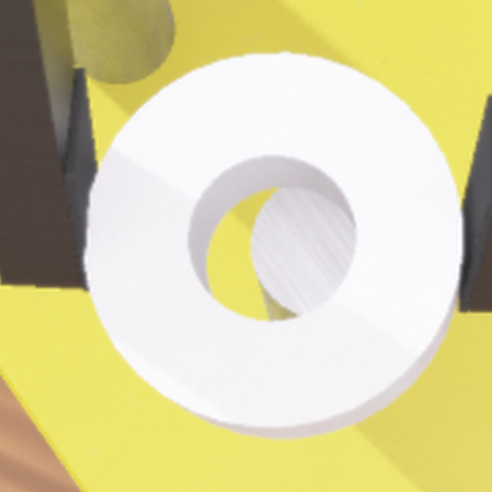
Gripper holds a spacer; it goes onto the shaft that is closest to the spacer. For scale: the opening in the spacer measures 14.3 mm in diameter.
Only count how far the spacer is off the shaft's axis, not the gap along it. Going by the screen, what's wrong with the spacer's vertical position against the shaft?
It's low
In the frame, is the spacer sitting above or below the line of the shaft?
Below
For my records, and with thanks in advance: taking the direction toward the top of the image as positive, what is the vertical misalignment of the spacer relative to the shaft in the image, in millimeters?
-2.5 mm
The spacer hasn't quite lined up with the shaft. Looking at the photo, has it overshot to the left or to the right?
It has overshot to the left.
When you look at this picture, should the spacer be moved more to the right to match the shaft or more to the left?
right
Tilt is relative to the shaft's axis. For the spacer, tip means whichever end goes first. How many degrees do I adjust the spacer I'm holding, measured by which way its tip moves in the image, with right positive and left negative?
-3°
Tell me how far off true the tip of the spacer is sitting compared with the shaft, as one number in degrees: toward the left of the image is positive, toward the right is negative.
-3°
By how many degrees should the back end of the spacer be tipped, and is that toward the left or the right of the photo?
3°, toward the right.
